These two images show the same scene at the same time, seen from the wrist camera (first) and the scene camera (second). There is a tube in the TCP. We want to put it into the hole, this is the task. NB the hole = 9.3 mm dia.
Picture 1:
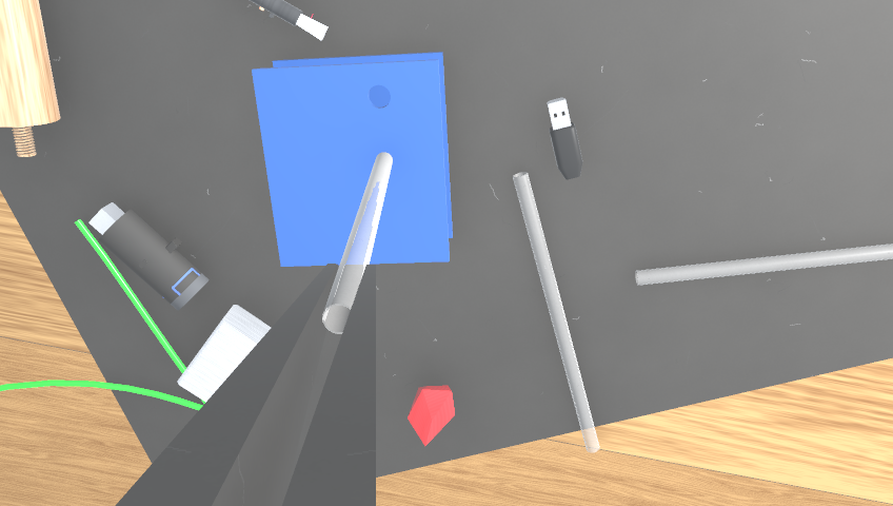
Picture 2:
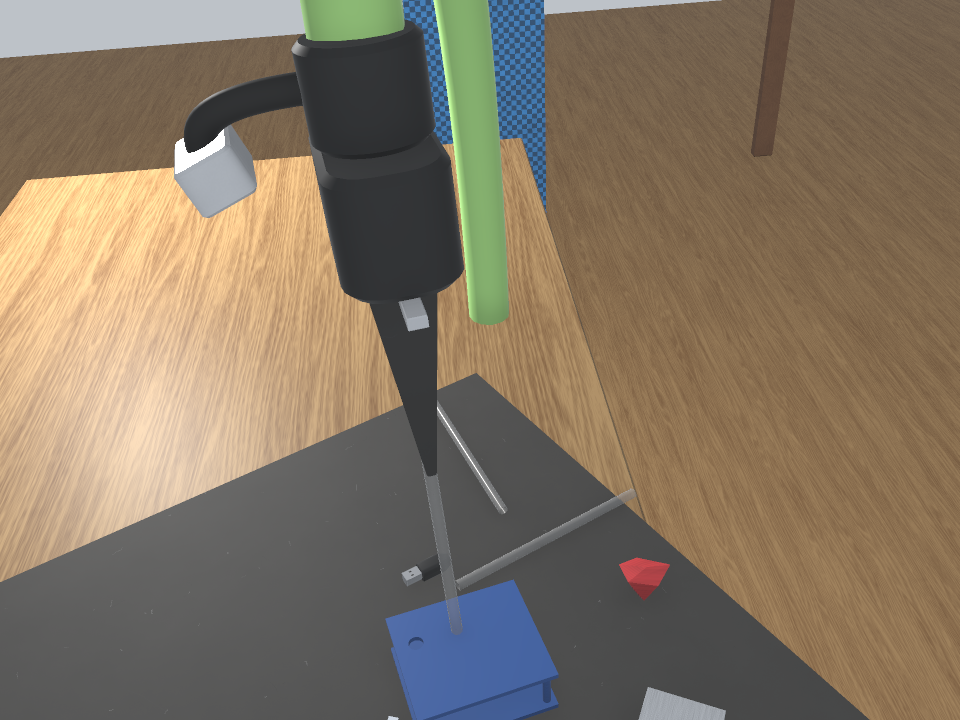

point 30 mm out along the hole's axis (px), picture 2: (411, 611)
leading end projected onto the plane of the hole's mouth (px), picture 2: (457, 630)
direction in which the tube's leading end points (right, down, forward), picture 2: [0.10, 0.84, 0.54]
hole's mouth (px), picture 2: (416, 643)
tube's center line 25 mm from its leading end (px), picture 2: (452, 602)
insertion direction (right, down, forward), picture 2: [0.05, 0.80, 0.59]
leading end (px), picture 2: (457, 630)
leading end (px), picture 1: (384, 160)
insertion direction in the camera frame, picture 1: [0.05, -0.36, 0.93]
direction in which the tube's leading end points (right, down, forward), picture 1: [-0.02, -0.34, 0.94]
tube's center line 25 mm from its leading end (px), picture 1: (380, 174)
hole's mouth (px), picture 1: (379, 96)
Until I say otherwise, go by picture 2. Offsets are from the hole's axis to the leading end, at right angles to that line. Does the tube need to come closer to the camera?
Yes.
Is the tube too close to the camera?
No.
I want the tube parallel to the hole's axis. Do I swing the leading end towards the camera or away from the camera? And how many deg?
4° away
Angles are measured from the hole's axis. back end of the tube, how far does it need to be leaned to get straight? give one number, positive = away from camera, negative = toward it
-4°
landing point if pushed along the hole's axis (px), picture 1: (384, 160)
